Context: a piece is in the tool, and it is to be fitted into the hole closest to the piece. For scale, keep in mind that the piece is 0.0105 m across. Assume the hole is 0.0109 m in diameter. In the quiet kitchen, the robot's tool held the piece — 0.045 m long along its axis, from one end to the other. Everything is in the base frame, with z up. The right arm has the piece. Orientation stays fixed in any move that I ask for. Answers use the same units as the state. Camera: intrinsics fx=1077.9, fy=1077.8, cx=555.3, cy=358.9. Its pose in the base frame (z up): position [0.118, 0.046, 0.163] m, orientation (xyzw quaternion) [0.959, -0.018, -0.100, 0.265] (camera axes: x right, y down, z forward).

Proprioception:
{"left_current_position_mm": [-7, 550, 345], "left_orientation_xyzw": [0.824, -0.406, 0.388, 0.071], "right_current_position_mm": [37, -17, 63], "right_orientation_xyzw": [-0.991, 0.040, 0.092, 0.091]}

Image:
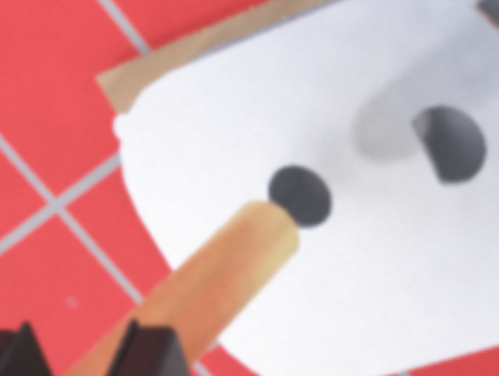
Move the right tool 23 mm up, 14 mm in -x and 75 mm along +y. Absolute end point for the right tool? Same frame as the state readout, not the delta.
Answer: [23, 58, 86]
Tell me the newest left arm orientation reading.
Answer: [0.824, -0.406, 0.388, 0.071]
